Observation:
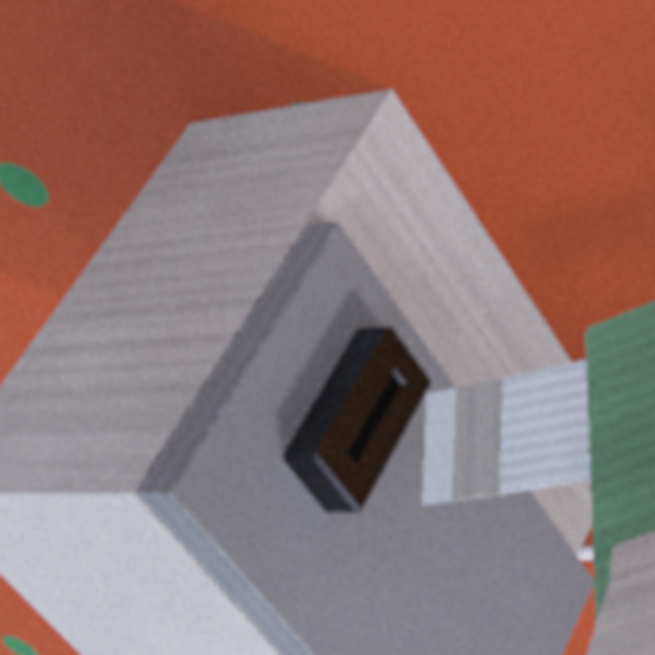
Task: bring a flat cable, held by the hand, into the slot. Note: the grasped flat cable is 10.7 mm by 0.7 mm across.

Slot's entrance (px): (377,417)
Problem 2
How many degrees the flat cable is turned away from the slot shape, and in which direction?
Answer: 30° counterclockwise
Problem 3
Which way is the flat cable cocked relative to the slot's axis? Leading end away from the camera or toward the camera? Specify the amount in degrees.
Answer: Away, 7°
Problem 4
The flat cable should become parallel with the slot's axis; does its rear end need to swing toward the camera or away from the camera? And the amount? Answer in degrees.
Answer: Away, 7°
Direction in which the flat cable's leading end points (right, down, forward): [-0.71, 0.18, 0.68]
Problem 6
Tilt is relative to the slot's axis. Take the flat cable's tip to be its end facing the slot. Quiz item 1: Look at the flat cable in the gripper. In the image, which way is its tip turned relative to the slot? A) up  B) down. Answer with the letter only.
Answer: B
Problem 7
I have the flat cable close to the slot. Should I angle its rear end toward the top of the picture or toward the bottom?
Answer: Bottom
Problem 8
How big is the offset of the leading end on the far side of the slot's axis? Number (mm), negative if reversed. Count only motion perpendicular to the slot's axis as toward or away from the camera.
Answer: -21.1
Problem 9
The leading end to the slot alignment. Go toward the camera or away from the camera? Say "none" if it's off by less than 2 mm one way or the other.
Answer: Away
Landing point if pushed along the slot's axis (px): (242,453)
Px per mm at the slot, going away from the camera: 5.9
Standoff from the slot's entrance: 24.4 mm
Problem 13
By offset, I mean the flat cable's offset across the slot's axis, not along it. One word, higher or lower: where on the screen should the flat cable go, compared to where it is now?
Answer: higher
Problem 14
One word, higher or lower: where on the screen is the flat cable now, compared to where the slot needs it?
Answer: lower
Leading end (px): (427,449)
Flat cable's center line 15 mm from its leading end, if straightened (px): (556,447)
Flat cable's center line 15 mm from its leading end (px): (541,428)
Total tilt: 10°
